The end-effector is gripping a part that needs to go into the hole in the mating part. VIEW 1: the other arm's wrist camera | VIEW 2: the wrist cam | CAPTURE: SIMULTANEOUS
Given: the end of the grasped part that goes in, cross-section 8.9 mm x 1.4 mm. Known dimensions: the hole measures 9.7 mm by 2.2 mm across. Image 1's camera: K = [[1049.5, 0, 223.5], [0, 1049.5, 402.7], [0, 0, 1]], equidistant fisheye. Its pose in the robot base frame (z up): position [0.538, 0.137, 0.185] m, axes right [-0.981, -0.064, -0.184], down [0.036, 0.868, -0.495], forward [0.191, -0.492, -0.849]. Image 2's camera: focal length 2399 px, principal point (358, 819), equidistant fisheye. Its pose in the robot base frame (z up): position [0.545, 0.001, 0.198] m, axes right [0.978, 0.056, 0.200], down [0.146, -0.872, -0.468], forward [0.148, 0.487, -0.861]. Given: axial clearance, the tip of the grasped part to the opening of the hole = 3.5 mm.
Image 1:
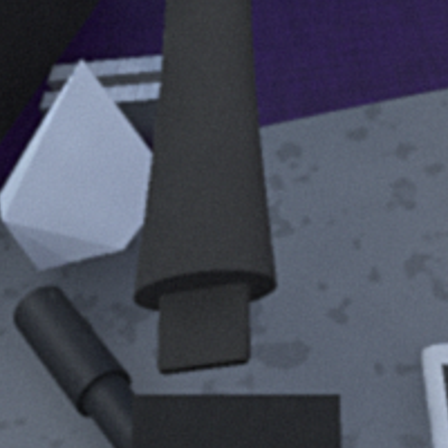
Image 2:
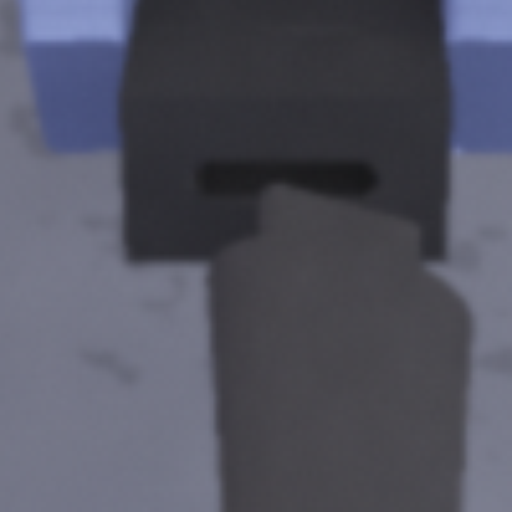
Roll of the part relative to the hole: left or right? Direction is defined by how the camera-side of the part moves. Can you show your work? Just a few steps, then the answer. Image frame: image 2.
Across its tip, its midline runs from (266, 190) to (413, 232)
Matched to the hole, that would run from (261, 211) to (419, 212)
So it's rolled about 19° right
Final answer: Right

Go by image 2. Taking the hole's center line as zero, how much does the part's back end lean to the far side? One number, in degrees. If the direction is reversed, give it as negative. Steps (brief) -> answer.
If it were straight, the part would be seen about 28° from end-on
It's seen about 37° from end-on
Its back end leans 37 - 28 = 9° to the far side, so its tip points to the near side
Final answer: +9

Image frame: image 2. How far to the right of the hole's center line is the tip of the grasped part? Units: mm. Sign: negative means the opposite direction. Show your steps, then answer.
Tip at (340, 211), hole at (285, 181)
Gap along the axis ≈ 3.5 mm
Pushed straight in, it lands at (340, 181)
Its miss has a component of 54.6 px right
Scale that way ≈ 18.66 px/mm
Offset = 54.6 / 18.66 = 2.9 mm
Final answer: +2.9

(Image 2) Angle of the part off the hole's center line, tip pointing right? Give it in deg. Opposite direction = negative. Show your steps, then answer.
Tip at (340, 211)
20 mm back along its center line: (341, 473)
If it were straight, that would be at (343, 414)
The difference has a component of 0.9 px left
At about 21.75 px/mm, that's 0.9 / 21.75 = 0.0 mm
Its back end leans asin(0.0 / 20) = 0° that way
Final answer: 0
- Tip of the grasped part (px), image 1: (203, 367)
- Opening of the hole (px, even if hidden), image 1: (235, 405)
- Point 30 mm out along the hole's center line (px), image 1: (234, 102)
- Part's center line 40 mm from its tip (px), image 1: (207, 26)
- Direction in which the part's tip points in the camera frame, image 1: [0.00, 0.94, -0.35]
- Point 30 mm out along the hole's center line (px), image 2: (276, 493)
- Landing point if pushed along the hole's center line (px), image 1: (202, 405)

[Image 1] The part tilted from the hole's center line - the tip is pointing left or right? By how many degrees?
0 degrees
